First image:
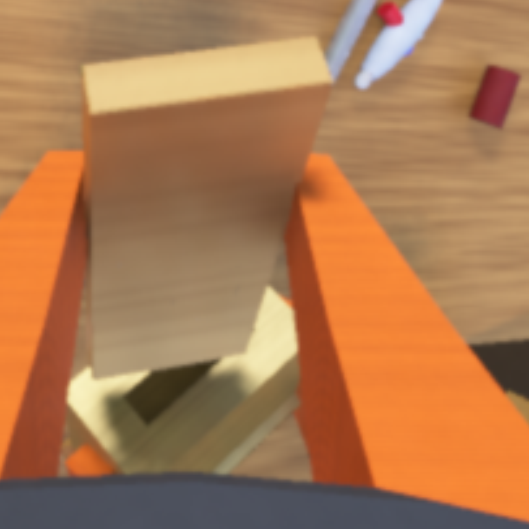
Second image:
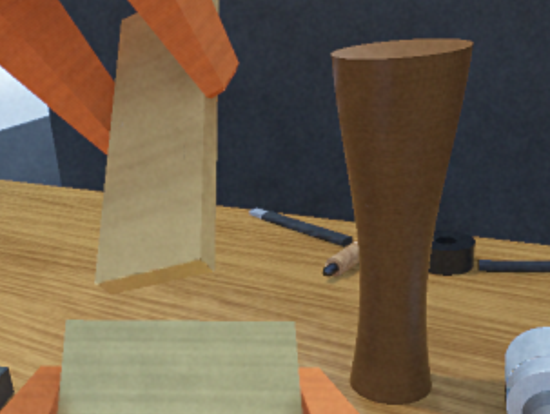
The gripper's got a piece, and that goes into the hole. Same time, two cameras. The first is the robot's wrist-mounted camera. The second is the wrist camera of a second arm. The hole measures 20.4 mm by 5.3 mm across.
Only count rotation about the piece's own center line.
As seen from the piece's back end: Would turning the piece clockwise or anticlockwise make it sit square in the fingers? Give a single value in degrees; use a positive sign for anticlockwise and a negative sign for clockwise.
-12.3
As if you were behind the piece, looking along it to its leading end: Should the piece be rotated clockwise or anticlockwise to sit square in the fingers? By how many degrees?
clockwise, 12.3 degrees
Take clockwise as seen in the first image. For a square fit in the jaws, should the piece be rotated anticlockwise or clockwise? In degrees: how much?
clockwise, 12.3 degrees
